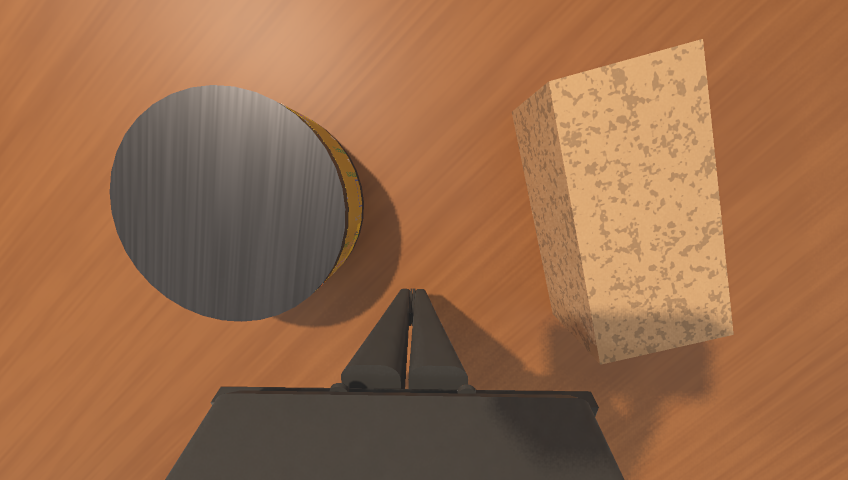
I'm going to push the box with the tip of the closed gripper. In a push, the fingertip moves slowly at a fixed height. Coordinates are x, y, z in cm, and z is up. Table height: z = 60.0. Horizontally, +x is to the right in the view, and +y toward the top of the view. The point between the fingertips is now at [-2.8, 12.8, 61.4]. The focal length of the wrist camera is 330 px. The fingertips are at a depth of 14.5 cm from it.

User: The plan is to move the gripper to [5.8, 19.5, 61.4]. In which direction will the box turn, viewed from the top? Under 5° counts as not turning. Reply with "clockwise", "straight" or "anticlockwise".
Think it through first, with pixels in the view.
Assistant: The push goes from [413, 294] to [627, 136].
In the view, it goes mostly right.
The center of mass is at [609, 210]. Projected to the push's height, it's at [598, 208].
The push's line passes above the center of mass.
Pushing right, above the center of mass, turns it clockwise.
Answer: clockwise
